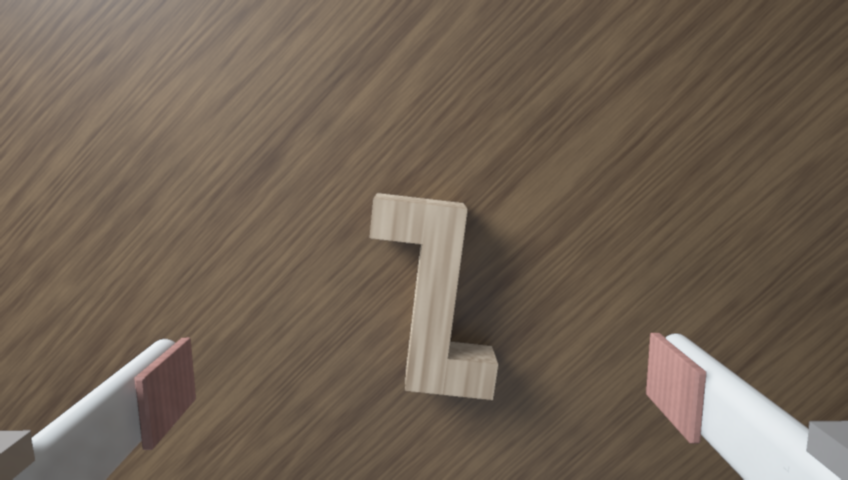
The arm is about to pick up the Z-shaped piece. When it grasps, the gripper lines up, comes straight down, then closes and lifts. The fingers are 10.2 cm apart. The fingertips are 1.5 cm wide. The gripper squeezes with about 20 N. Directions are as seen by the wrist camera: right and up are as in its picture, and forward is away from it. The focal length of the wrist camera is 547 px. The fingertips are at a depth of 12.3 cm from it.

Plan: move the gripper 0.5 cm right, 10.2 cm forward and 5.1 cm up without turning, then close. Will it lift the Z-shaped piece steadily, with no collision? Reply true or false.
false
